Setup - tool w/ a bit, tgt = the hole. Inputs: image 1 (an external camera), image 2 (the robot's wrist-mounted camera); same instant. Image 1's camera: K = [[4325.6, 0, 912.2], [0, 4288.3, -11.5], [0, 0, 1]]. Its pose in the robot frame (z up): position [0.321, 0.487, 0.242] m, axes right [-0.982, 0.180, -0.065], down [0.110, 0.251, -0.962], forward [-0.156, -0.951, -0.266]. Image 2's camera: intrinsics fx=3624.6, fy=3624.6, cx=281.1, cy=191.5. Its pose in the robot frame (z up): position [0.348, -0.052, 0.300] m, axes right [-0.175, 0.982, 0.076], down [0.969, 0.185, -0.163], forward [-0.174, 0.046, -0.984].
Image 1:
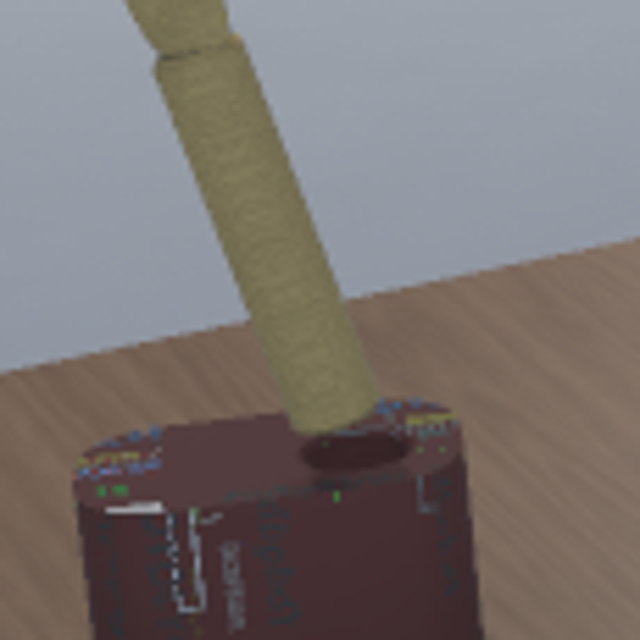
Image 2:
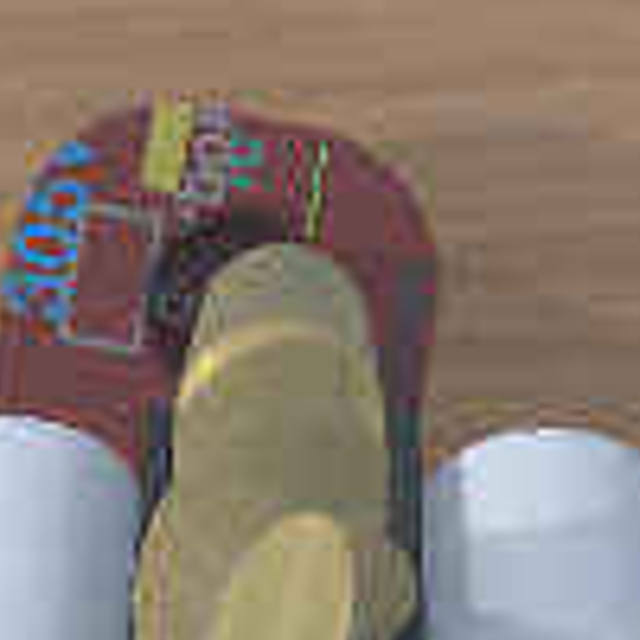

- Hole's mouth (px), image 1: (356, 449)
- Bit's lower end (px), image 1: (339, 418)
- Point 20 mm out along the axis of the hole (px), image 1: (341, 304)
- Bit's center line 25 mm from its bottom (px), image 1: (271, 244)
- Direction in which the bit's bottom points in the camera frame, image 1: [0.31, 0.91, 0.26]
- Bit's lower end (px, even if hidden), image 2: (282, 325)
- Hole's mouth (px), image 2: (246, 303)
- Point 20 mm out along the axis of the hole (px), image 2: (266, 264)
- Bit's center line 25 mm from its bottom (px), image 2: (281, 367)
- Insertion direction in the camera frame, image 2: [-0.08, 0.16, 0.98]
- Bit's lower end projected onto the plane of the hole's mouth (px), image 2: (276, 334)
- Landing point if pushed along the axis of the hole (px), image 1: (343, 457)

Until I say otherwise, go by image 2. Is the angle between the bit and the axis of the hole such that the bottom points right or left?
Right

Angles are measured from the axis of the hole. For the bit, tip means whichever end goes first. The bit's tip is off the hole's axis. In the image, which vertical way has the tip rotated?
Up

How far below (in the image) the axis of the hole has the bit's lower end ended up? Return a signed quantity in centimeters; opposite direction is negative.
0.22

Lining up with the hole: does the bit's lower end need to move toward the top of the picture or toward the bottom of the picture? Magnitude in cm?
0.22 cm up

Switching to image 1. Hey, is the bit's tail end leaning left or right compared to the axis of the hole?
Left

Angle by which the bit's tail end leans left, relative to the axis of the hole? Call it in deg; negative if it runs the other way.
14
